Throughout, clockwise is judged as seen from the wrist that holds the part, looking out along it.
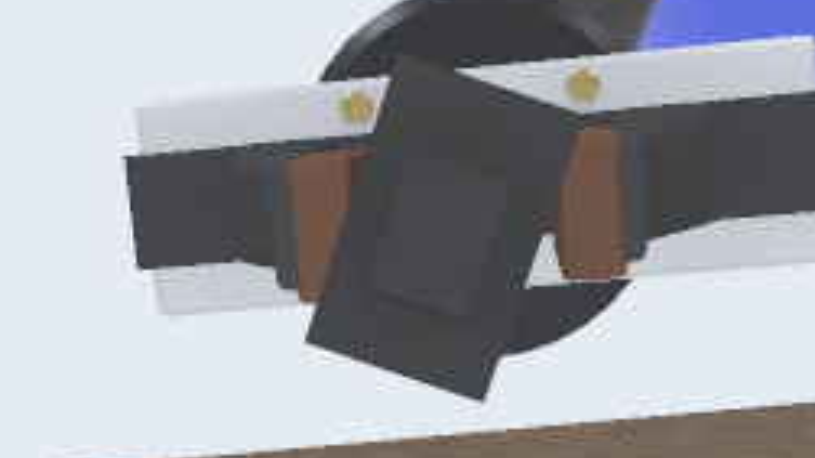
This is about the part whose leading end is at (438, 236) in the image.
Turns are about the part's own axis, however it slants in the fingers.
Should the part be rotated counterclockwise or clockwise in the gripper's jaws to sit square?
Clockwise
